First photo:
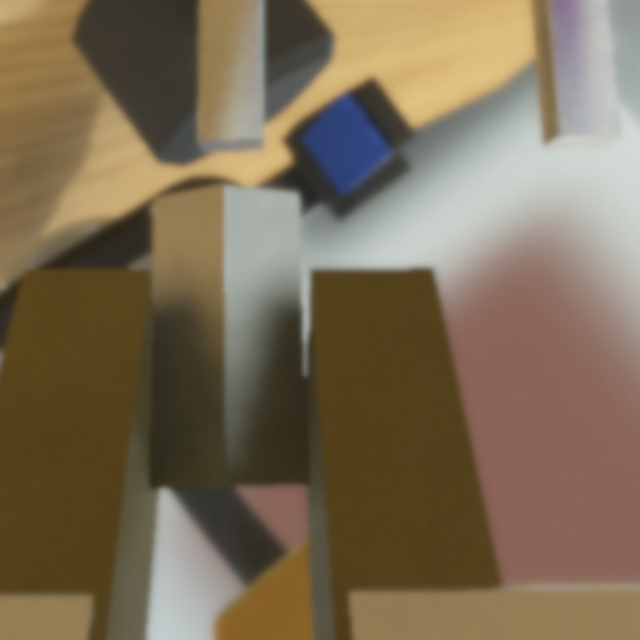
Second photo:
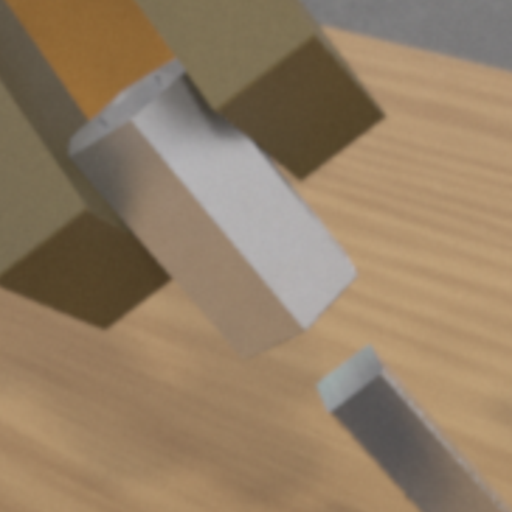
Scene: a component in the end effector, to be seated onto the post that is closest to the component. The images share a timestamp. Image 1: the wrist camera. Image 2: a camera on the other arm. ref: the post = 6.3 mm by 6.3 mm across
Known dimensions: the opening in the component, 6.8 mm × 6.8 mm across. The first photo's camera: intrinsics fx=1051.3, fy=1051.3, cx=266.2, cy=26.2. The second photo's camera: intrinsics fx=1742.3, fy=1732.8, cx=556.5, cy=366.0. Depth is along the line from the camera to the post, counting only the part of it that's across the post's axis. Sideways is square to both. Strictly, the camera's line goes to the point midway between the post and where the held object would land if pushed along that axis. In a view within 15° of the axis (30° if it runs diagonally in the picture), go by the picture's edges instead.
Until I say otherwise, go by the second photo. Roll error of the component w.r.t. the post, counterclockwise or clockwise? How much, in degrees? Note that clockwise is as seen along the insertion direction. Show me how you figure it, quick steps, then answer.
Across its leading end, its midline runs from (241, 349) to (353, 265)
Matched to the post, that would run from (241, 349) to (353, 266)
So it's rolled about 1° counterclockwise
Final answer: 1 degree counterclockwise

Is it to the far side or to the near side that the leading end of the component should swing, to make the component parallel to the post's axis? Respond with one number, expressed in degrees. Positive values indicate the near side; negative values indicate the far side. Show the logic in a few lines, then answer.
Leading end at (297, 307)
20 mm back along its center line: (158, 139)
If it were straight, that would be at (156, 148)
The difference has a component of 6.8 px to the far side
At about 3.32 px/mm, that's 6.8 / 3.32 = 2.0 mm
Its rear end leans asin(2.0 / 20) = 6° that way, so its leading end points to the near side
Final answer: -6

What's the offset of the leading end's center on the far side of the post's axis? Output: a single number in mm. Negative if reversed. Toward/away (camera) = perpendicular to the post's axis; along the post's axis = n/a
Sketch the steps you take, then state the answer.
The second photo: leading end at (297, 307), post at (349, 377)
The first photo: leading end at (229, 203), post at (231, 145)
Let g be the gap along the axis, d the offset away from the second photo's camera, and s the offset to the right in the second photo
s ≈ 0.7 mm
In the second photo it looks 8.0 mm out along the axis: 0.9 g + 0.44 d = 8.0
In the first photo it looks 5.3 mm out along the axis: 0.98 g - 0.18 d - 0.03 s = 5.3
Solving: g = 6.4 mm, d = 5.1 mm
Final answer: 5.1
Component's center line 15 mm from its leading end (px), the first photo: (230, 373)
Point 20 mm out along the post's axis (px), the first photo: (230, 357)
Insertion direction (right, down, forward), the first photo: [-0.01, -0.96, 0.30]
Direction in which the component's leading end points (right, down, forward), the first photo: [-0.03, -0.92, 0.40]
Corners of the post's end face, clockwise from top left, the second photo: (316, 384), (369, 342), (383, 370), (328, 413)
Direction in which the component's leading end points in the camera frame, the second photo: [0.55, 0.73, 0.41]
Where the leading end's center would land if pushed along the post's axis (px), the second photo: (338, 354)
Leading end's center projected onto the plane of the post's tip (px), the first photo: (229, 135)

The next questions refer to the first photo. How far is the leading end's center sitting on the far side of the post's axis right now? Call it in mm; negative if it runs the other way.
-5.3

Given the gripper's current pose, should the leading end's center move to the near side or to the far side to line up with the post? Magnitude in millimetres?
5.3 mm to the far side
